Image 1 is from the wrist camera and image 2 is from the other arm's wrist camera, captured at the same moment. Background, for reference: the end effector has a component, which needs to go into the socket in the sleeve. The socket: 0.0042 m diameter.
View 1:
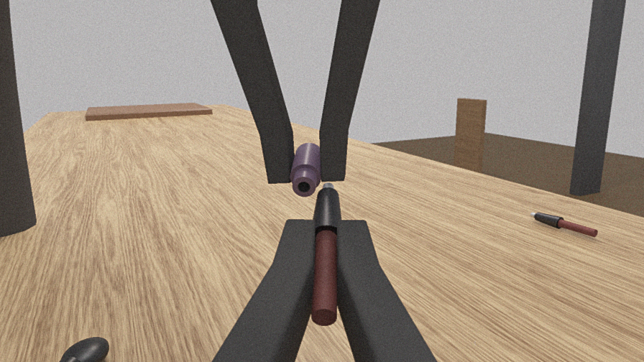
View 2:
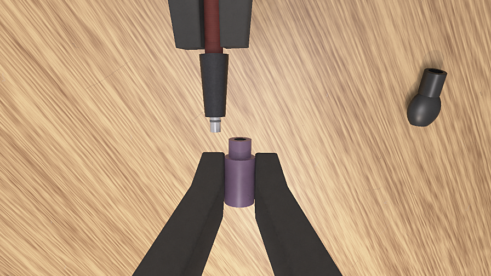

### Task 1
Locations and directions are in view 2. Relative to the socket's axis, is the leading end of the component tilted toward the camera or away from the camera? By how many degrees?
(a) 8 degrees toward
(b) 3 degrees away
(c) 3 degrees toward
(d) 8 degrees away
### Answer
c
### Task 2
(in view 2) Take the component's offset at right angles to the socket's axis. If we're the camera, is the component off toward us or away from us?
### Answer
toward us
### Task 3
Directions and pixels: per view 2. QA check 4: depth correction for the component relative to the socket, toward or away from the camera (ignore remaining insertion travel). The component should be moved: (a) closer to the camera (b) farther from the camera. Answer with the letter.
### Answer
b
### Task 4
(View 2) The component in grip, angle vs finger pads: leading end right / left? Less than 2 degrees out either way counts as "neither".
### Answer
neither
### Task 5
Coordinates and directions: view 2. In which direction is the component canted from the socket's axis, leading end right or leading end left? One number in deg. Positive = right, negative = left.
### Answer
1
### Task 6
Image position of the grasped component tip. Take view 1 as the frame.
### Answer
[328, 187]
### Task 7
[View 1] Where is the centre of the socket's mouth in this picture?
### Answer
[303, 187]
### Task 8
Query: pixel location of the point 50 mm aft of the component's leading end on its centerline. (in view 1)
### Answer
[324, 299]
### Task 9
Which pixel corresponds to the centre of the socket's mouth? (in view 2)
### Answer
[240, 139]
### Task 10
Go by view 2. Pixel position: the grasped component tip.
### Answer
[215, 131]
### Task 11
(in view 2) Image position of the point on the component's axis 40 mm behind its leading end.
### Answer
[213, 14]
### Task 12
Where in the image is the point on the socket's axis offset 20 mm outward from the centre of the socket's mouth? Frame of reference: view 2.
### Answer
[240, 83]
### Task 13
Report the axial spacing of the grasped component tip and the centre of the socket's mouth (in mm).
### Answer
2.9 mm
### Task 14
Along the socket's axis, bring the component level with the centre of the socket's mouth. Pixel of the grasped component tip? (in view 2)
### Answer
[215, 139]
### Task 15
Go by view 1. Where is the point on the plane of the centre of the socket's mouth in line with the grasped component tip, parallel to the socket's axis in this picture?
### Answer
[328, 182]
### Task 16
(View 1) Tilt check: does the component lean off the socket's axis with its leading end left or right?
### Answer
left
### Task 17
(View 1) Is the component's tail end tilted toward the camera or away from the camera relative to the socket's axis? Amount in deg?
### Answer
away, 3 degrees
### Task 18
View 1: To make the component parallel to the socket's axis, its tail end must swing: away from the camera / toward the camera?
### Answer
toward
